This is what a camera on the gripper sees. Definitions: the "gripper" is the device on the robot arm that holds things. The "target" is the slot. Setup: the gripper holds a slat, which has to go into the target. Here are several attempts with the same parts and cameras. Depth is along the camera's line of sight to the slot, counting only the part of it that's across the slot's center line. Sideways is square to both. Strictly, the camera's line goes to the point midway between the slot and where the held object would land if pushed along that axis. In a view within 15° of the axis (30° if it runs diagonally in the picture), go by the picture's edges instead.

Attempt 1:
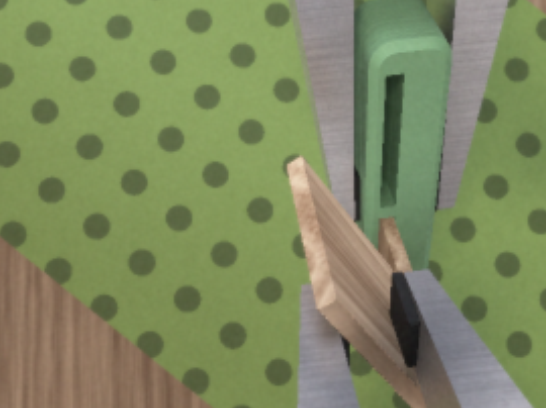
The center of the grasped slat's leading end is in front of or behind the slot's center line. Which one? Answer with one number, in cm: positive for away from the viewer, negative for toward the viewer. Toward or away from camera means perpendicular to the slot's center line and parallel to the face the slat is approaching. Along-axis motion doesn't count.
-0.8
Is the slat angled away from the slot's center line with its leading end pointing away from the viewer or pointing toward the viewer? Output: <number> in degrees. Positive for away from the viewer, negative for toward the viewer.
+3.1
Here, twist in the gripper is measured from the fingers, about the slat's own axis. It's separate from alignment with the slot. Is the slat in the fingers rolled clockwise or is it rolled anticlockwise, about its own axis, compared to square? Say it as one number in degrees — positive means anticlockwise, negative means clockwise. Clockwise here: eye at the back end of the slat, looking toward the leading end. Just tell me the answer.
+30.7
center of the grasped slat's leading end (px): [342, 219]
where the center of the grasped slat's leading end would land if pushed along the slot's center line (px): [321, 145]

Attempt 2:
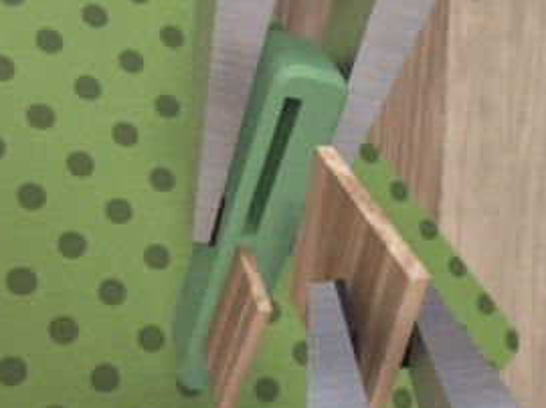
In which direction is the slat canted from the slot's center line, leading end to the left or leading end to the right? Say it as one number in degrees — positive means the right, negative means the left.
-3.9
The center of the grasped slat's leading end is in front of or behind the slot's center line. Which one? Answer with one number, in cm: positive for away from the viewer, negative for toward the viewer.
-0.2
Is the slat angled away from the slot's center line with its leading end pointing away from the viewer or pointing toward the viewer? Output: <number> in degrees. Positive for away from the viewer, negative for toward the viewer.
-3.2
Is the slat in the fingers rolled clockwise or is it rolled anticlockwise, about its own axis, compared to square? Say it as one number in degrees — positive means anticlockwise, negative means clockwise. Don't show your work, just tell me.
-12.2
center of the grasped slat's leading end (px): [307, 224]
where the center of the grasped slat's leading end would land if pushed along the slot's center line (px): [277, 161]

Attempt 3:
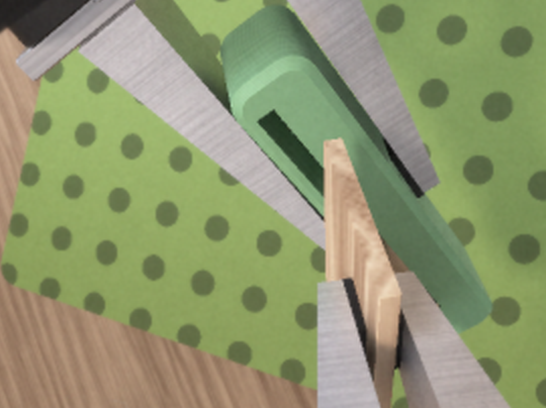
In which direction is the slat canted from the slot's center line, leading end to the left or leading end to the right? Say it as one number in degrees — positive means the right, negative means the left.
0.0
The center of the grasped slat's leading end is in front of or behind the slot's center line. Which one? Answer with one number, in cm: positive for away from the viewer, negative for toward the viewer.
+0.4
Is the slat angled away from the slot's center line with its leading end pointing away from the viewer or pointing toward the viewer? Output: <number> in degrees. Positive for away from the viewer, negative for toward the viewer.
0.0
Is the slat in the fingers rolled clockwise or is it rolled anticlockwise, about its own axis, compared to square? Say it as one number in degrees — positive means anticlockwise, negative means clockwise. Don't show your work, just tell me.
-0.1
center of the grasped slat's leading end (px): [332, 213]
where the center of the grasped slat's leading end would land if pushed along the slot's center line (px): [323, 184]

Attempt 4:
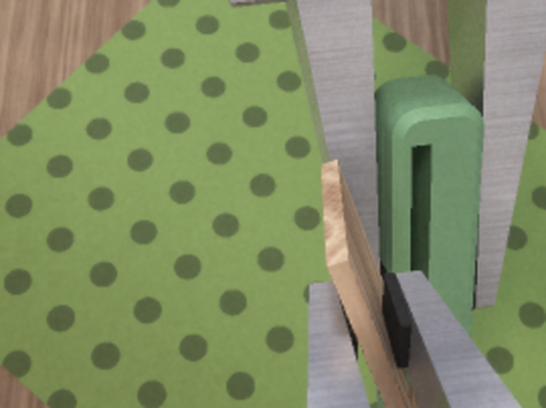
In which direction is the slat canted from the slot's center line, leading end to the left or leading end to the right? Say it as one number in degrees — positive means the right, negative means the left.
+6.0
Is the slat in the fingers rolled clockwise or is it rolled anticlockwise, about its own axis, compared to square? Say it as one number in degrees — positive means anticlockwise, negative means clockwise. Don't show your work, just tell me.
+16.7
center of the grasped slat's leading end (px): [358, 237]
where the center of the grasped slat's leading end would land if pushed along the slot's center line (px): [357, 235]

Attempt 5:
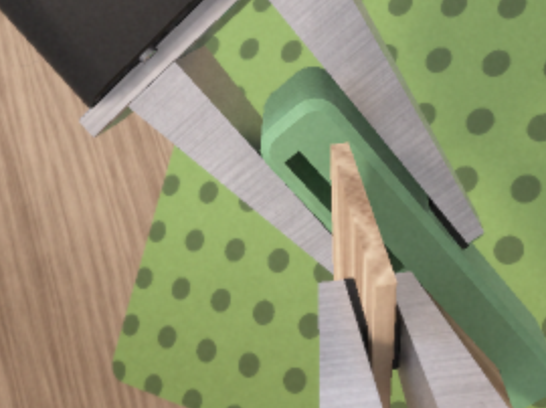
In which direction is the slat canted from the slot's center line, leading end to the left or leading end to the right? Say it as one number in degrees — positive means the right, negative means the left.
-5.3
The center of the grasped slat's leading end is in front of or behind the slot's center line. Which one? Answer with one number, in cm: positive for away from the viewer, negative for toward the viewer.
-0.3
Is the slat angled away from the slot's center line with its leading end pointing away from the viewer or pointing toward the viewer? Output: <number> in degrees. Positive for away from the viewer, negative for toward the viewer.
-8.9
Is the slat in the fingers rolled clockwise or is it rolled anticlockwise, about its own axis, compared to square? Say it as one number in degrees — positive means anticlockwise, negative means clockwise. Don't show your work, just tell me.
0.0
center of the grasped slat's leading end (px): [340, 220]
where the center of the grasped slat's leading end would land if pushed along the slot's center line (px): [338, 206]

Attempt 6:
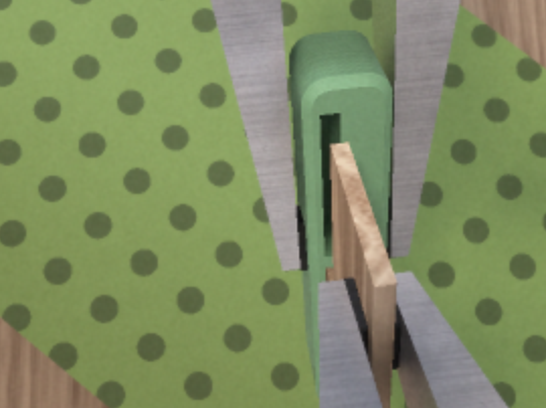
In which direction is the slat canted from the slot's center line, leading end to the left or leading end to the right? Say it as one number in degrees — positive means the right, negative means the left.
0.0
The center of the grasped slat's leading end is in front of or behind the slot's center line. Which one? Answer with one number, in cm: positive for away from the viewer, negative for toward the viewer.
0.0
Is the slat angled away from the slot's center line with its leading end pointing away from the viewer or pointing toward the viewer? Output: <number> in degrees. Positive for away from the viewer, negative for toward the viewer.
0.0
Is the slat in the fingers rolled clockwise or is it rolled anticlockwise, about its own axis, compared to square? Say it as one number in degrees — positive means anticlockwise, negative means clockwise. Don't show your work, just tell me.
0.0
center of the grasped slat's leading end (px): [340, 219]
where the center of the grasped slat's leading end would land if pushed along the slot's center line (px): [331, 190]

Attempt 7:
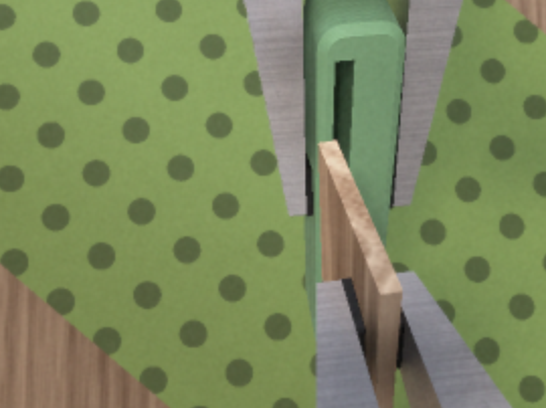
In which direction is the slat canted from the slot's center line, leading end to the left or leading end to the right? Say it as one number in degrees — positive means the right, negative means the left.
-4.5
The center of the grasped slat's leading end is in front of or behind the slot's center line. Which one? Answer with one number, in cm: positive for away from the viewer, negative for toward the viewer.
+0.2
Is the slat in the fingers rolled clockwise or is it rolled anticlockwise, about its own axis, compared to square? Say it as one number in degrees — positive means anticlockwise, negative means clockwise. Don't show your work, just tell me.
0.0
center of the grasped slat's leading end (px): [328, 216]
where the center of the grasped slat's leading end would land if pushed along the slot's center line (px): [312, 152]
